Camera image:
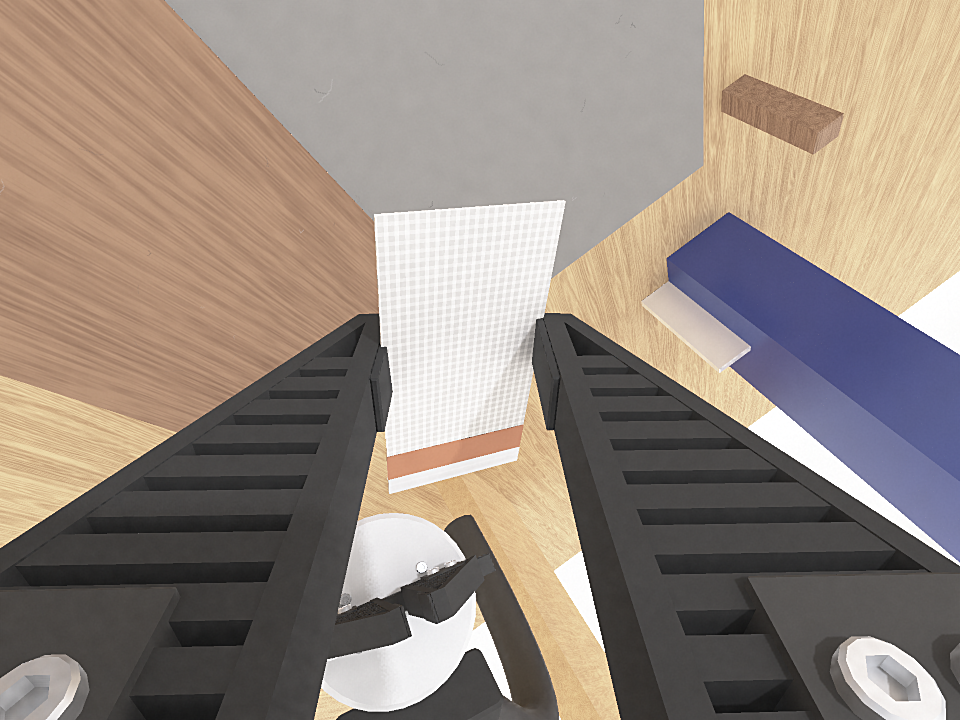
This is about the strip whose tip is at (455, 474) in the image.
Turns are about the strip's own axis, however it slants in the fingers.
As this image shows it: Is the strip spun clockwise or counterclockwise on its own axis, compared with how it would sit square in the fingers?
Counterclockwise
